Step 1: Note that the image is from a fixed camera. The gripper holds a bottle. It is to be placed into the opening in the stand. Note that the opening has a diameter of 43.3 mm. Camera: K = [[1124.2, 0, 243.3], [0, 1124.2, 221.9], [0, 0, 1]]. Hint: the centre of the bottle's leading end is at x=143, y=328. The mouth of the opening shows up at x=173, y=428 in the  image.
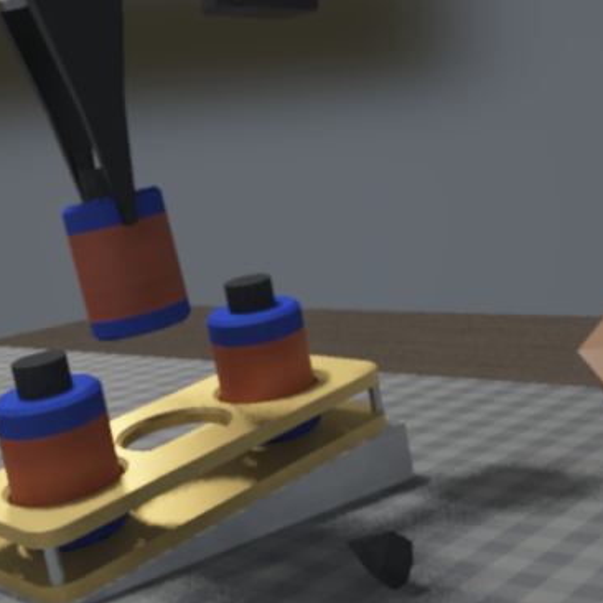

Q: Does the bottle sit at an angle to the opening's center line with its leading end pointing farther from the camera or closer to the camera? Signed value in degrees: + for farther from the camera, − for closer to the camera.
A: -5
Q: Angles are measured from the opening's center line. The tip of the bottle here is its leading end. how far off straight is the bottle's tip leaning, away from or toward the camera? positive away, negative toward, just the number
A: -5°
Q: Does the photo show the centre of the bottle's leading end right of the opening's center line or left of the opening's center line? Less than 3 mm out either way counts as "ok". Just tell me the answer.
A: Left
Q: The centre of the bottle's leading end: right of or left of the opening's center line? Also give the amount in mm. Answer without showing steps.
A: Left, 3.7 mm
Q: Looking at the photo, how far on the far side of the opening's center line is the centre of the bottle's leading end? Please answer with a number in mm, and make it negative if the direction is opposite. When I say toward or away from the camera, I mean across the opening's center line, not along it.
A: 9.3
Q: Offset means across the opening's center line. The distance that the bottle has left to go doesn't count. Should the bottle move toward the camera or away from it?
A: toward
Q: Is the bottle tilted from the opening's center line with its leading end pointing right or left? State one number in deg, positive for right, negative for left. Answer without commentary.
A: 2
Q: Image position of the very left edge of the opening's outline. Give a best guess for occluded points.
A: x=120, y=440
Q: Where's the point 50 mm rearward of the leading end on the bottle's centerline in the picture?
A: x=112, y=205
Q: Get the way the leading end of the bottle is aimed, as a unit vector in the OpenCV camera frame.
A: [0.24, 0.97, 0.07]
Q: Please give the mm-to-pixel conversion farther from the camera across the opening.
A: 0.8
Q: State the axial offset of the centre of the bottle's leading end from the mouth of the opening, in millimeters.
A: 39.9 mm
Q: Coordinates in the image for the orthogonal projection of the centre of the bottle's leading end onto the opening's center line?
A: x=153, y=331
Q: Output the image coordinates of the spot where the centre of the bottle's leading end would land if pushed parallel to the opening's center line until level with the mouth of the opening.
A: x=163, y=423
